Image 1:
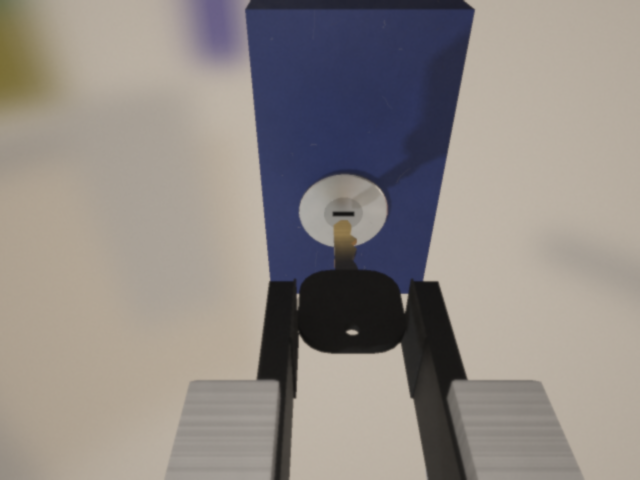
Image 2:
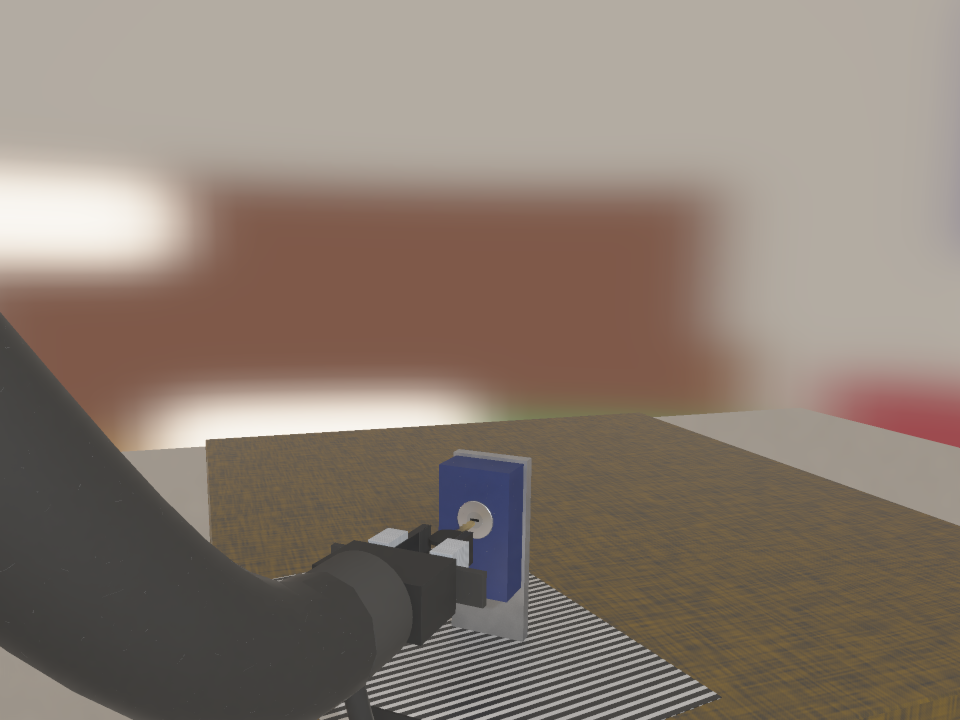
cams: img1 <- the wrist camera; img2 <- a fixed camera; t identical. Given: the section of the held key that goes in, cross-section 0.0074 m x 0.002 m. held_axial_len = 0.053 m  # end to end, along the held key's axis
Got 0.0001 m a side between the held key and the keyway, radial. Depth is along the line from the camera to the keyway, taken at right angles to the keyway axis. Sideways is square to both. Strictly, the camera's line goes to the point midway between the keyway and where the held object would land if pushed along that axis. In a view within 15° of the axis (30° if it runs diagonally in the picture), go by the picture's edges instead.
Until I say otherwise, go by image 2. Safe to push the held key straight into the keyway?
Yes. It's lined up and straight, so slide it straight in.
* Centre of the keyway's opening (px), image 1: (343, 213)
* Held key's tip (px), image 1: (344, 222)
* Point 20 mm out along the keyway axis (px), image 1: (346, 250)
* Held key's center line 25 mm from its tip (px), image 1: (347, 271)
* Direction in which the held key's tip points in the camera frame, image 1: [0.00, -0.61, 0.79]
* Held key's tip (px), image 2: (472, 522)
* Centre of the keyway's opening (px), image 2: (474, 520)
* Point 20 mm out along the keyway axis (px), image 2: (463, 528)
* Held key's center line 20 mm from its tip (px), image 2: (461, 530)
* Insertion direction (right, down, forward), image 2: [0.40, -0.11, 0.91]
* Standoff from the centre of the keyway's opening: 4.9 mm
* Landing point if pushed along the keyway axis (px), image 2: (474, 520)
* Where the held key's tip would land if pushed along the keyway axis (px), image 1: (343, 213)
